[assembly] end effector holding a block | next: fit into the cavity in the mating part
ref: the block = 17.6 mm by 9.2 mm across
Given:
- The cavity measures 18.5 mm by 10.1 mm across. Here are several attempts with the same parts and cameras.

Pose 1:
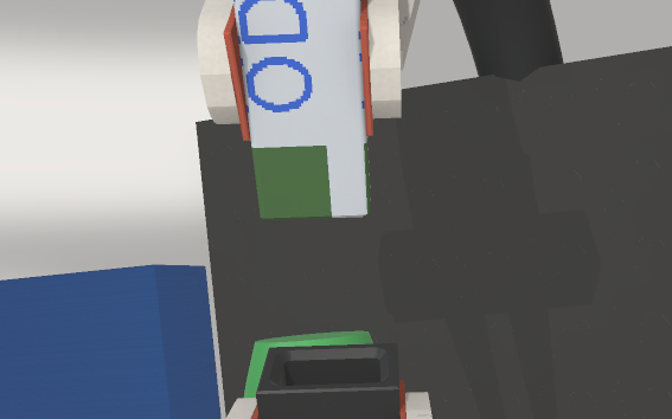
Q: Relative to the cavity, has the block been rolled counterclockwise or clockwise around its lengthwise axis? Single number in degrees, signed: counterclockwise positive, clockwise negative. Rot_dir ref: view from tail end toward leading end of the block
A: 0
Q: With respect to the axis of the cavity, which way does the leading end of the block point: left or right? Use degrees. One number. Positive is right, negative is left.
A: 0
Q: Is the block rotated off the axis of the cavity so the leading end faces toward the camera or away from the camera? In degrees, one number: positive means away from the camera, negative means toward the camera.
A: 0
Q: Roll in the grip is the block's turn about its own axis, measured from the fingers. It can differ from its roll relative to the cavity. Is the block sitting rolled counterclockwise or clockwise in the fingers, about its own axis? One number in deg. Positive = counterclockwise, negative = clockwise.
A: 0
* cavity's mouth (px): (330, 365)
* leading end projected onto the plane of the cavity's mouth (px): (330, 365)
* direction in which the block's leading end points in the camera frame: [0.03, 0.87, 0.48]

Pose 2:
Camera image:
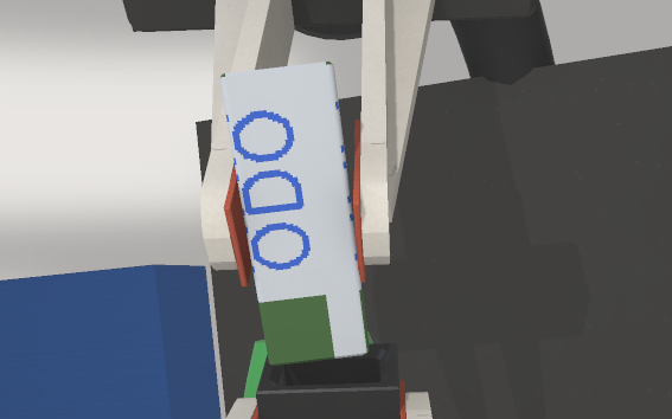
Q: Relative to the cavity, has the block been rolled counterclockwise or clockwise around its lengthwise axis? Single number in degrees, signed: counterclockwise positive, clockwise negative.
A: +3
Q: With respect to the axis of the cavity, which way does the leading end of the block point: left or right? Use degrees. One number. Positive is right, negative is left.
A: +3
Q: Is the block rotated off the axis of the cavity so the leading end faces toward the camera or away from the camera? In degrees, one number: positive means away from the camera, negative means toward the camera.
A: -11
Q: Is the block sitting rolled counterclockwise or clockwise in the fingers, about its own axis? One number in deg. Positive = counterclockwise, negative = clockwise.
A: +3
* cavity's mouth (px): (330, 365)
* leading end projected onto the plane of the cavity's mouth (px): (322, 372)
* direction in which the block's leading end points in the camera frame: [0.11, 0.94, 0.31]

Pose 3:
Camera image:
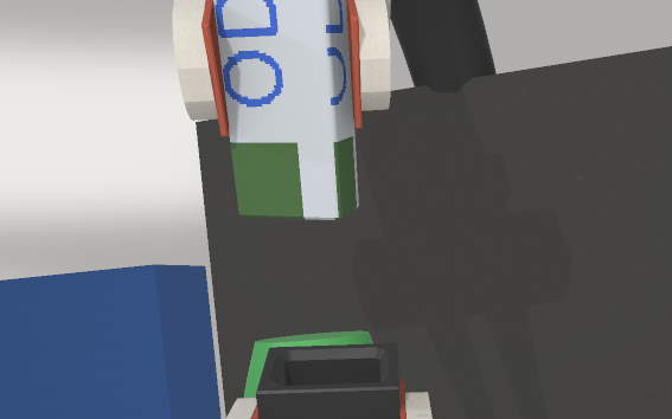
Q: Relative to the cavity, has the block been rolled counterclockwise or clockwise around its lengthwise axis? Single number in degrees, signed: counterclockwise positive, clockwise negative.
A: -17
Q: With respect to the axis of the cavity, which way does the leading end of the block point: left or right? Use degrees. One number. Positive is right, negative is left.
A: 0
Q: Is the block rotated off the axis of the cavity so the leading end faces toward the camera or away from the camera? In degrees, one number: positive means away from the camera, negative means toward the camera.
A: -5
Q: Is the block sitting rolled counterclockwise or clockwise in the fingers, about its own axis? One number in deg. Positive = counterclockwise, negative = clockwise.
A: -23
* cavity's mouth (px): (330, 365)
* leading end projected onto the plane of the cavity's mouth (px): (315, 374)
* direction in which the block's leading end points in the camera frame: [0.04, 0.92, 0.40]

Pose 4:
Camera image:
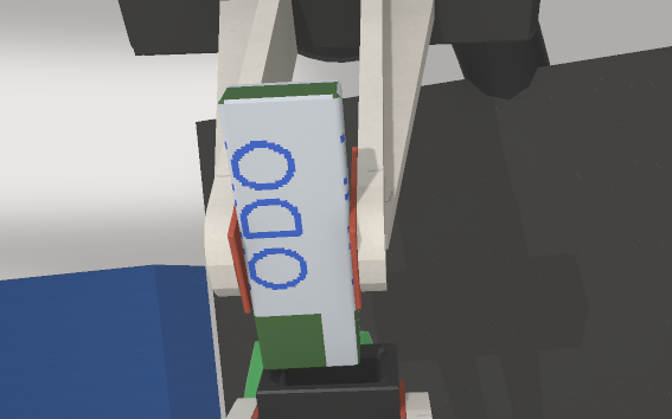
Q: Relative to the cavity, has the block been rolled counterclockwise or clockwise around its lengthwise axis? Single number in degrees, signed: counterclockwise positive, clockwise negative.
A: +1
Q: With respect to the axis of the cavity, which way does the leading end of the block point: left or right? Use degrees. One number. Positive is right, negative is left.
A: +1
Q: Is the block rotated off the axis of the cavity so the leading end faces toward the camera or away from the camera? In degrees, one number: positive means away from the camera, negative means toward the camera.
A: +5
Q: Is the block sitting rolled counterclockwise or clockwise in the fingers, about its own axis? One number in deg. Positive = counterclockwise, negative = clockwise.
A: +1
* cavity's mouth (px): (330, 365)
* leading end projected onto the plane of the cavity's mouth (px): (313, 363)
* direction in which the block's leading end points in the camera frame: [0.04, 0.82, 0.57]
